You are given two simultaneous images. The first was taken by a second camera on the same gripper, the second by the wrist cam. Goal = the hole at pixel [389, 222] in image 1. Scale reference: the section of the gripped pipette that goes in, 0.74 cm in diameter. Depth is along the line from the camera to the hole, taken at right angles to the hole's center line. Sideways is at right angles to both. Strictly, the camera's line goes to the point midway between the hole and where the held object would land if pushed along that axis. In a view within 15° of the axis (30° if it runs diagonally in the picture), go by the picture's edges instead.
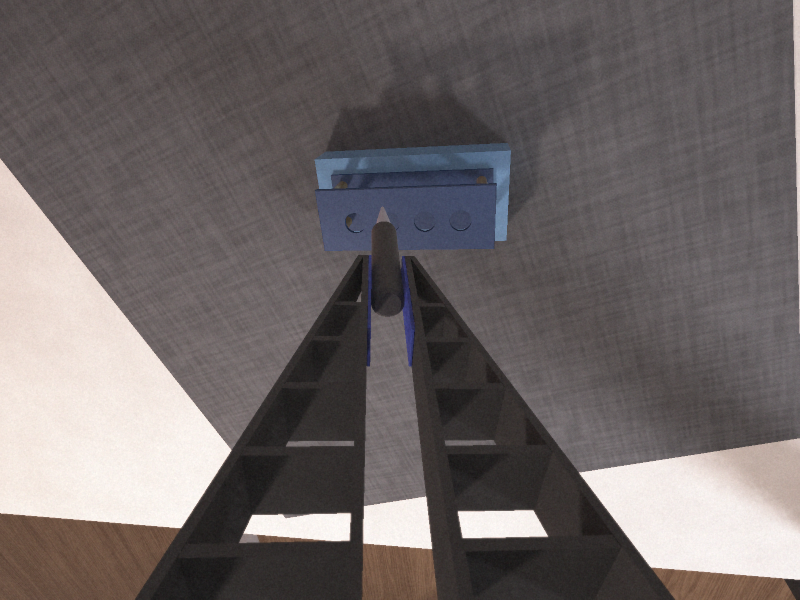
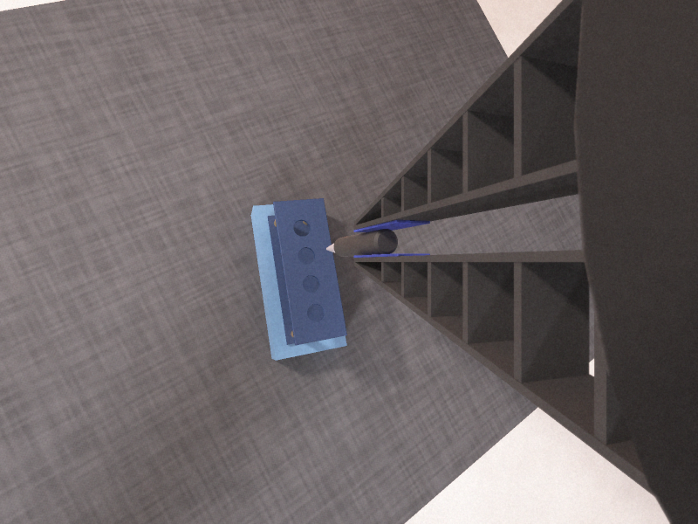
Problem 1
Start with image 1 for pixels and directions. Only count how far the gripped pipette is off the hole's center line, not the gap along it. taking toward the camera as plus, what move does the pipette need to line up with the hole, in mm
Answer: -8.1 mm
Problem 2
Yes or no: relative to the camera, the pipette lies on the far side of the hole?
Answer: No
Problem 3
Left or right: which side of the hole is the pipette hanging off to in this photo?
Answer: left
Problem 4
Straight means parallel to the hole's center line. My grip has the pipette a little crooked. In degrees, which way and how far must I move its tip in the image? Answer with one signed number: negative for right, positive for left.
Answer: -10°
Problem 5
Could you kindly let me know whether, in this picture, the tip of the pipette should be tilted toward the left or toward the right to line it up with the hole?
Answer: The tip should be tilted toward the right.
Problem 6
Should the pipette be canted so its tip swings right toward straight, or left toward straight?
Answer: Right
